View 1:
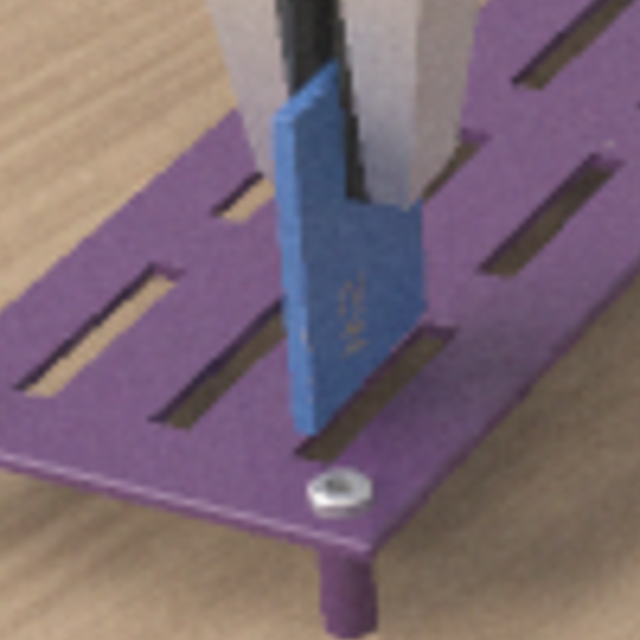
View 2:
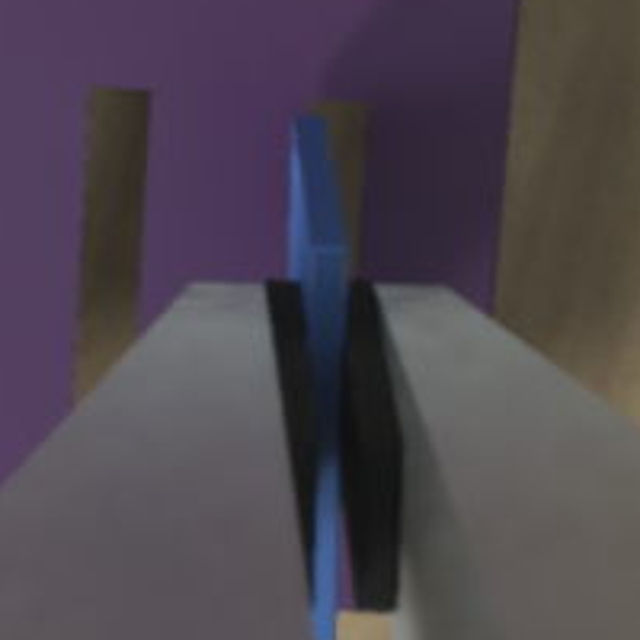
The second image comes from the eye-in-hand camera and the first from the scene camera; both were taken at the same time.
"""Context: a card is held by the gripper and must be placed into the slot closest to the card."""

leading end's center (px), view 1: (362, 371)
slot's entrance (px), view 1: (376, 391)
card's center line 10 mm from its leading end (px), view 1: (355, 276)
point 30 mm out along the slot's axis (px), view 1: (357, 100)
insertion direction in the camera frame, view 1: [0.10, 0.90, 0.41]
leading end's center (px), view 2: (304, 288)
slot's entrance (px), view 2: (326, 288)
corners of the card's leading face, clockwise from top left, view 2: (292, 114), (324, 115), (314, 457), (284, 457)
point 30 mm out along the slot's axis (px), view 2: (347, 436)
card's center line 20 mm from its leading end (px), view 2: (315, 383)
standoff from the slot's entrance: 1.6 mm
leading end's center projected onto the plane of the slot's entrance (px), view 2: (303, 281)
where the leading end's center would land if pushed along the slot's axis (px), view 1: (363, 386)
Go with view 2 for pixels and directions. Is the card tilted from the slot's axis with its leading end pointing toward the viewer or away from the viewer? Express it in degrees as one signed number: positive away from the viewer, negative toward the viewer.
0
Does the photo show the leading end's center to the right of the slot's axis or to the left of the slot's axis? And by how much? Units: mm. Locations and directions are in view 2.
1.5 mm left
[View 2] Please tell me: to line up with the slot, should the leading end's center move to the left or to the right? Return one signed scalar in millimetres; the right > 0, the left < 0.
1.5
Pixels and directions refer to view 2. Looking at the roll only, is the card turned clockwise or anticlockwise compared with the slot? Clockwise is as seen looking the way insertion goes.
anticlockwise
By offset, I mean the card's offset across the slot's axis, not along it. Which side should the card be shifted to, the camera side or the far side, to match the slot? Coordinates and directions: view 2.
The far side, 0.6 mm.
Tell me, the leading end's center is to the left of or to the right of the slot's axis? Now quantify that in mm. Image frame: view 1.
1.2 mm left
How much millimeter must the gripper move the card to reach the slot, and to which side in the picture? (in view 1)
1.2 mm to the right
